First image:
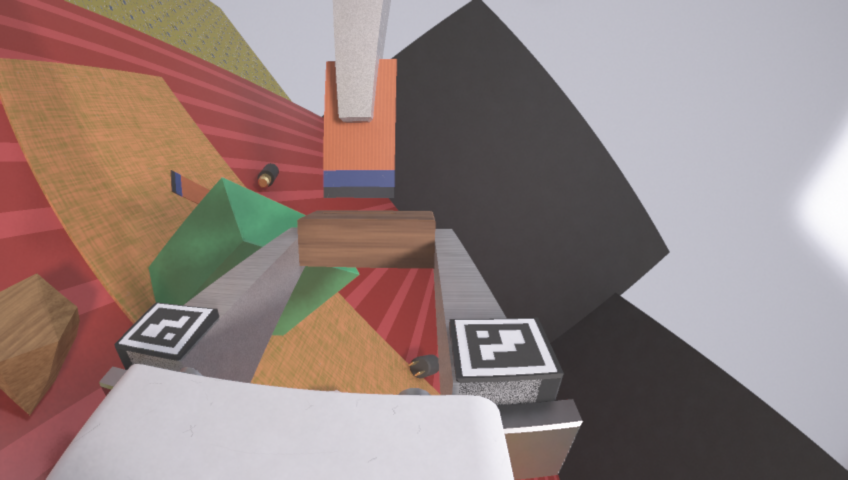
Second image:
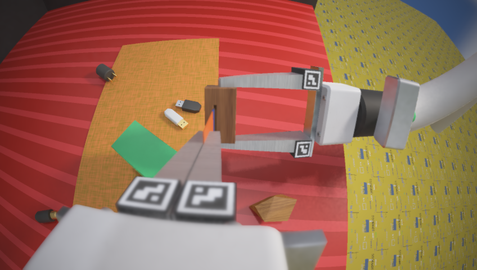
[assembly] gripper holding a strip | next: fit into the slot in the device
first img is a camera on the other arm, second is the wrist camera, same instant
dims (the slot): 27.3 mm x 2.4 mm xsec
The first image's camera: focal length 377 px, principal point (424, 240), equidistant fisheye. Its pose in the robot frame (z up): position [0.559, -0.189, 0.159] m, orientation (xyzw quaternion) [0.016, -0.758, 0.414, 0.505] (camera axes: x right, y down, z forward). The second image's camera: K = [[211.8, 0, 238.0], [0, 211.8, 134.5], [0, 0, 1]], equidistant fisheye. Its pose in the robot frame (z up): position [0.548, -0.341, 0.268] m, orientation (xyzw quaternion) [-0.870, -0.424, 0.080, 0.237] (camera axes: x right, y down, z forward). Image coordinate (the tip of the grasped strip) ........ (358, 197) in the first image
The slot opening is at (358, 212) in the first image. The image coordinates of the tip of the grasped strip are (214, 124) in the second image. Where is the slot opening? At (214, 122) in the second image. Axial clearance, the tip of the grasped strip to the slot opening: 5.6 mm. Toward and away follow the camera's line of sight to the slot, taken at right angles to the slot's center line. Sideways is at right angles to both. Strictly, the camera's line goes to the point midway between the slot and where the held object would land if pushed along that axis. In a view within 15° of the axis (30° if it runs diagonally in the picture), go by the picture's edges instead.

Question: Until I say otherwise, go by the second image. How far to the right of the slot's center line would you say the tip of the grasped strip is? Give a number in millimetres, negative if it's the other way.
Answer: 0.0
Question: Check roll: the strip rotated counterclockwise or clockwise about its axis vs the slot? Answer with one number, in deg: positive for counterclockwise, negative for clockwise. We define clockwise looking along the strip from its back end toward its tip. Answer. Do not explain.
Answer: 0.0
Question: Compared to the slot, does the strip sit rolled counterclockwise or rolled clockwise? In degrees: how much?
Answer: 0.0 degrees
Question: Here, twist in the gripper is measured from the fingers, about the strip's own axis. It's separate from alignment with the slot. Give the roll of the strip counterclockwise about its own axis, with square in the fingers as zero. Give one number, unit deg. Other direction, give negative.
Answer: 0.0
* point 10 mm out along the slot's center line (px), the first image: (358, 185)
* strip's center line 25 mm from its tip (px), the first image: (359, 128)
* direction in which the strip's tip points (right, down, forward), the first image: [-0.02, 0.98, 0.19]
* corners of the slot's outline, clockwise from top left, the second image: (213, 105), (216, 105), (216, 138), (213, 138)
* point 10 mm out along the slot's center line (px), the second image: (213, 126)
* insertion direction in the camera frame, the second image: [0.00, -0.36, 0.93]
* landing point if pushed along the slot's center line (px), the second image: (214, 122)
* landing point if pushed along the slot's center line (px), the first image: (358, 212)
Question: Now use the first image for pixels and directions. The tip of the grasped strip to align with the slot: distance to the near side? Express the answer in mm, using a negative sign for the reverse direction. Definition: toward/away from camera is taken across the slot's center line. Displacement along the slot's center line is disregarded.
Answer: 0.0
